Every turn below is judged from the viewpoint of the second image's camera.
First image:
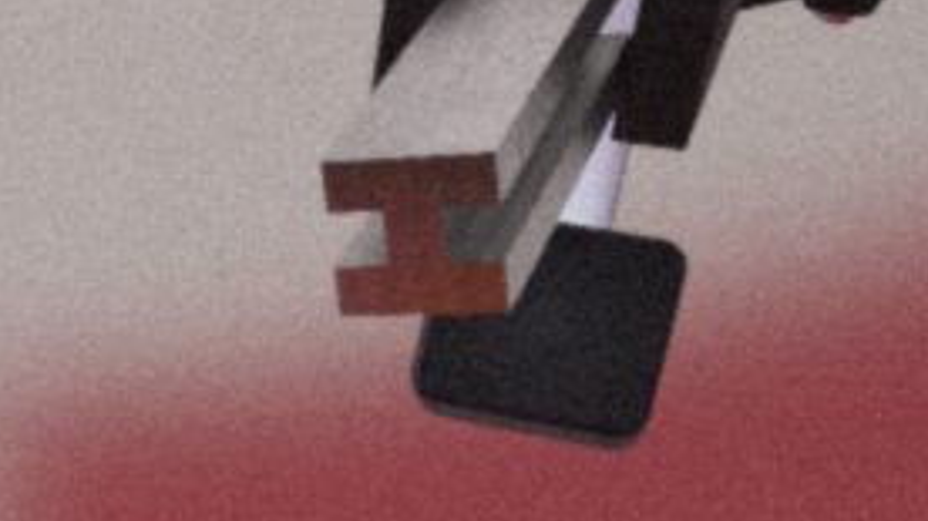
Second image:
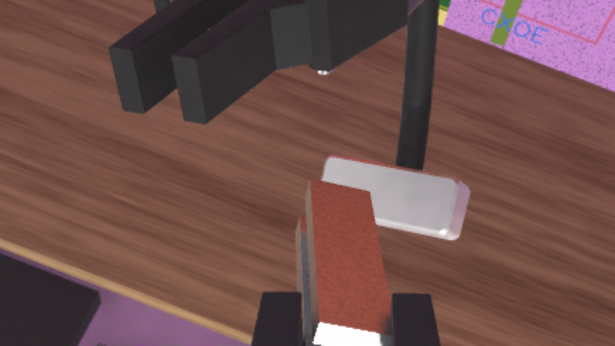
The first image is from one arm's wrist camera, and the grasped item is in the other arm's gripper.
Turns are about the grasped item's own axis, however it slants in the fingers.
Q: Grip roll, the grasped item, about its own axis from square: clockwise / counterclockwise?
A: Clockwise
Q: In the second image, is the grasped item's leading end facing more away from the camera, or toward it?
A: Away
